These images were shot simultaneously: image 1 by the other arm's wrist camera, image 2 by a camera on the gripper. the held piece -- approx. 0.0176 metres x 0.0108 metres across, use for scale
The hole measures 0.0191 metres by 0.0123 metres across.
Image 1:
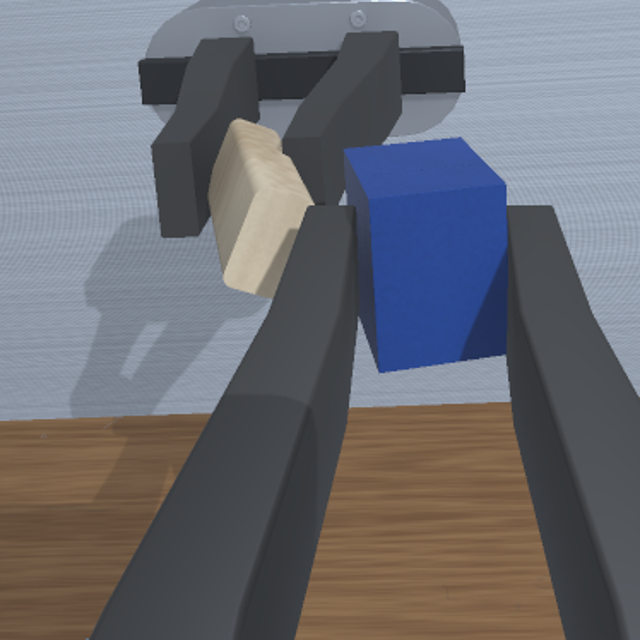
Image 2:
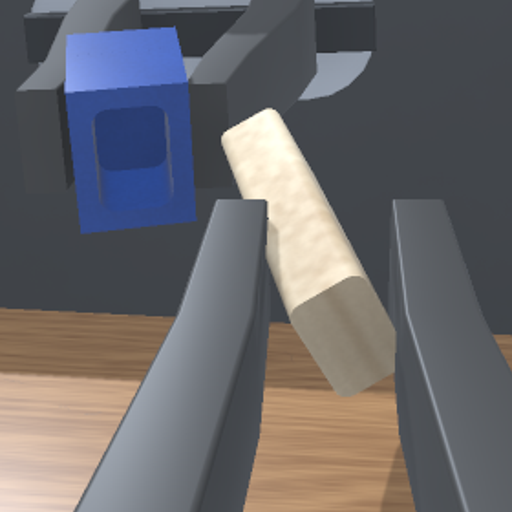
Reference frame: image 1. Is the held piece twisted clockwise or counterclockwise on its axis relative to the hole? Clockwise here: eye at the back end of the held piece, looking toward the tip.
Counterclockwise
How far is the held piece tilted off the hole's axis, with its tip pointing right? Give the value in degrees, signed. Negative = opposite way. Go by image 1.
3
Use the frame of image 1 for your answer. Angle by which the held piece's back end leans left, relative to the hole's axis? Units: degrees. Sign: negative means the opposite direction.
3
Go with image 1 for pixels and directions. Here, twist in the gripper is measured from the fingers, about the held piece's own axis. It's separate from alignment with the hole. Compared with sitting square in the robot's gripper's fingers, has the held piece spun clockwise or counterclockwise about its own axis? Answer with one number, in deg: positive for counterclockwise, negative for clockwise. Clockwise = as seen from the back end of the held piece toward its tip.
26
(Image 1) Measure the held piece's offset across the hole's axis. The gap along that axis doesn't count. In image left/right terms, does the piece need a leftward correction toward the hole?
No
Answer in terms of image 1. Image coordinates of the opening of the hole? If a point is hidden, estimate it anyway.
[406, 219]
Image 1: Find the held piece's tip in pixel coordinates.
[270, 244]
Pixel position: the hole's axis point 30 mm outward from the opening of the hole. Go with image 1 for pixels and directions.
[376, 168]
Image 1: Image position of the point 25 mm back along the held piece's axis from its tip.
[254, 198]
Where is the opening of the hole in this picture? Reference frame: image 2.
[133, 159]
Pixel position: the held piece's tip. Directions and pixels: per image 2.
[268, 159]
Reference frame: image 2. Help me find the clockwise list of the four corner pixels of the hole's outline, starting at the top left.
[90, 110], [167, 104], [174, 205], [100, 213]
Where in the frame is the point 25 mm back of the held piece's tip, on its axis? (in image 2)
[303, 236]
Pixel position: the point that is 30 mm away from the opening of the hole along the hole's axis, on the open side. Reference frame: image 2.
[143, 257]
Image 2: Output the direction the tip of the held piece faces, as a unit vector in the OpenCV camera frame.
[-0.27, -0.41, 0.87]
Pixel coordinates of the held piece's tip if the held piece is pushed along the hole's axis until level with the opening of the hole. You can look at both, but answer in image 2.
[267, 157]
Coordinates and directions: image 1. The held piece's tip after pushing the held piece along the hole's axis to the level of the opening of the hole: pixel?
[270, 246]
